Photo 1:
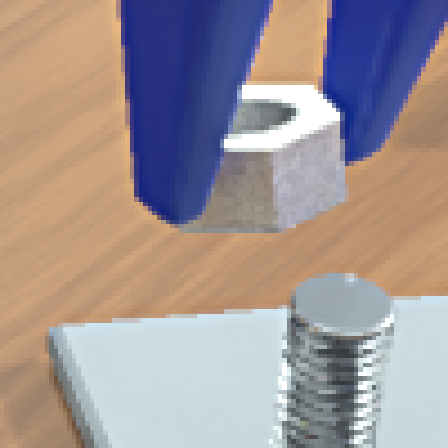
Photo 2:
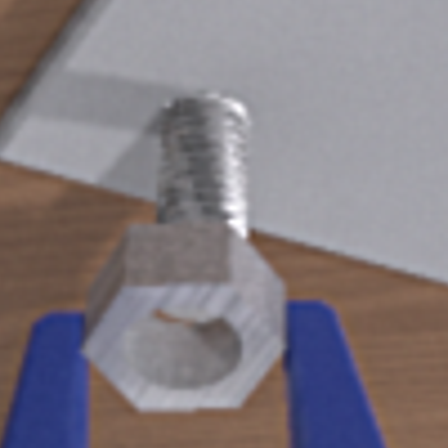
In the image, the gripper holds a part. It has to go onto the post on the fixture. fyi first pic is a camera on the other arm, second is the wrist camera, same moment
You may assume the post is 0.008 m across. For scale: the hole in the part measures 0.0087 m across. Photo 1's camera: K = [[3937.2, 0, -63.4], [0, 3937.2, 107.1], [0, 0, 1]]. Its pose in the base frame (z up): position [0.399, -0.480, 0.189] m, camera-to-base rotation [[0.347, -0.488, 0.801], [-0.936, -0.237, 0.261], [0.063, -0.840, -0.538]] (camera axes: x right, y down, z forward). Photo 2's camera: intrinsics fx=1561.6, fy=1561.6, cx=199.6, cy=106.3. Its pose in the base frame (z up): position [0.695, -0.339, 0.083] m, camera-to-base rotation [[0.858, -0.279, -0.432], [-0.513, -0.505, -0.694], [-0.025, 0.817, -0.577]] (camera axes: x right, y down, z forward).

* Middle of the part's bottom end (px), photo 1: (250,202)
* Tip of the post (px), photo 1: (343,302)
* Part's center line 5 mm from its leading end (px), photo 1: (244,140)
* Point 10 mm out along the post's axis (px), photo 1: (360,189)
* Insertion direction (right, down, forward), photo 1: [-0.06, 0.84, 0.54]
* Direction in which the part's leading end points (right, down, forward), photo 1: [0.13, 0.94, 0.33]
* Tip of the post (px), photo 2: (199,301)
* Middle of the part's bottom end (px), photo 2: (185,283)
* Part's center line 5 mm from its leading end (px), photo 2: (183,331)
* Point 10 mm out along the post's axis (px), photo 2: (195,414)
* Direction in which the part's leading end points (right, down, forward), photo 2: [0.03, -0.61, 0.79]
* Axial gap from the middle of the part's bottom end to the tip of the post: 3.7 mm
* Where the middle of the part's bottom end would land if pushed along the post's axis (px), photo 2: (187,240)
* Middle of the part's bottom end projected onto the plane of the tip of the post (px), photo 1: (245,243)

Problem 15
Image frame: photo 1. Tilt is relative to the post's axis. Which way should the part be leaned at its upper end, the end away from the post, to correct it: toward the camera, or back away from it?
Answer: Toward the camera

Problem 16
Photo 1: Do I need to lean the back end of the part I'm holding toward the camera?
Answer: Yes.

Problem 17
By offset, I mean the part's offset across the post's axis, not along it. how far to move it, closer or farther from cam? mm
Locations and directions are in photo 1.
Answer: closer, 5.9 mm

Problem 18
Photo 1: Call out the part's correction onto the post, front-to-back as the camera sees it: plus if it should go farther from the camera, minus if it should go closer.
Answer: -5.9 mm

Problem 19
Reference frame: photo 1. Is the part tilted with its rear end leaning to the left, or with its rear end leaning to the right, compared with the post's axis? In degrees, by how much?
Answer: 13° left

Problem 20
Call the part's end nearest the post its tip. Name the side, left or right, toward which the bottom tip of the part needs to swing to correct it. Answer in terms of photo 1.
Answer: left

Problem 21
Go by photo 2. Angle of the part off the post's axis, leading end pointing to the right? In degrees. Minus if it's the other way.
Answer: 0
